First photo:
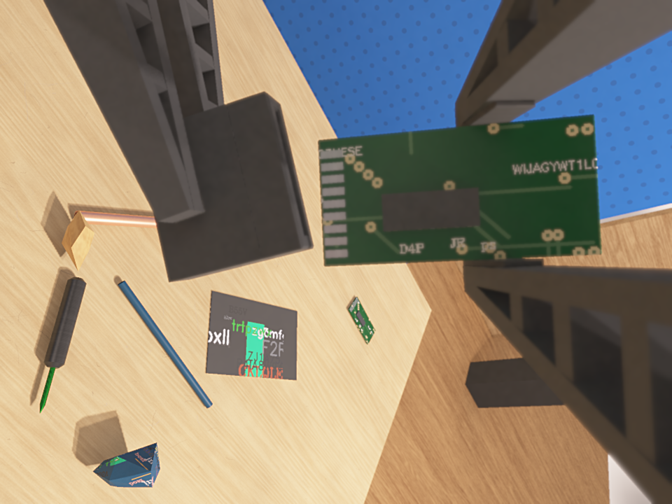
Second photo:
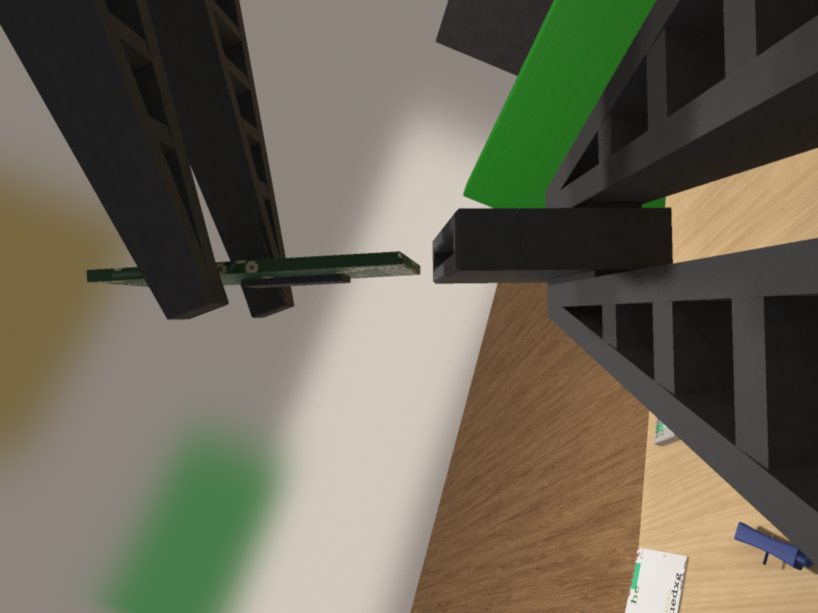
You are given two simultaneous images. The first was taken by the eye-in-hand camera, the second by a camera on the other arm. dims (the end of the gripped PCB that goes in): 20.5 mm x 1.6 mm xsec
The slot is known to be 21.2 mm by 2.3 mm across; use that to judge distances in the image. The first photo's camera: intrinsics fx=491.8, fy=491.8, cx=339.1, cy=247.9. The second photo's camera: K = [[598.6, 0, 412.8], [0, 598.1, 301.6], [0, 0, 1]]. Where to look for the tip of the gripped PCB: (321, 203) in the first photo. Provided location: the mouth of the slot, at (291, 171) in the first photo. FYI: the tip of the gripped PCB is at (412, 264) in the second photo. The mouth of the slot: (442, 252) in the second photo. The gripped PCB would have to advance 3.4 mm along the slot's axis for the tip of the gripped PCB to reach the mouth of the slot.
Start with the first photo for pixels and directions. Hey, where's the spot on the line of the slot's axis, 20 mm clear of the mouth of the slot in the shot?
(411, 137)

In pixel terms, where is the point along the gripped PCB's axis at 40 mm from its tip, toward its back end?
(585, 185)

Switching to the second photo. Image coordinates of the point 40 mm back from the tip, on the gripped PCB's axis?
(141, 279)

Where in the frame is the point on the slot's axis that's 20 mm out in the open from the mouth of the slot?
(284, 253)

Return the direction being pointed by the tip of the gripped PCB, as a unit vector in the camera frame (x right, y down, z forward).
[0.99, -0.05, -0.12]

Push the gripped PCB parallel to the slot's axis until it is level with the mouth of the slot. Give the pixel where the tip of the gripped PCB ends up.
(437, 264)

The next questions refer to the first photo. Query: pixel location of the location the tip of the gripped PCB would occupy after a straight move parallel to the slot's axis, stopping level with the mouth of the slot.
(302, 209)

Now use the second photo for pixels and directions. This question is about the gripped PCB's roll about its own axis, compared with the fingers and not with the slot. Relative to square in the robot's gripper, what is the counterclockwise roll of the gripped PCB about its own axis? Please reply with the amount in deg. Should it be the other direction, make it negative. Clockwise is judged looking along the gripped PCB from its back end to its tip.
0

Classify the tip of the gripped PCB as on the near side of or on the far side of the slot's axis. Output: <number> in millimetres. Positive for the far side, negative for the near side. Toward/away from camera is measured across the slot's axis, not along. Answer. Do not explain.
6

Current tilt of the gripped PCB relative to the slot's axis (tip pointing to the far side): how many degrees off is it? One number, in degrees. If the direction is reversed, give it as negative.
-11

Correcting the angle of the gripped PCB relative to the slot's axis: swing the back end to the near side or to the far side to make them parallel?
near side

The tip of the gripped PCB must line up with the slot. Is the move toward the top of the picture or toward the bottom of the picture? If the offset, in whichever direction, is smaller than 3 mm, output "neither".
neither

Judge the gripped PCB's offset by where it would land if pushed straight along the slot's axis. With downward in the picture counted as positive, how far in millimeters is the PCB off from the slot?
+2 mm

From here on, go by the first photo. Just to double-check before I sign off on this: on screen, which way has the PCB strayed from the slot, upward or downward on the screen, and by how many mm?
Downward, 6 mm

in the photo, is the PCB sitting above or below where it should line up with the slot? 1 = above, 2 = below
2
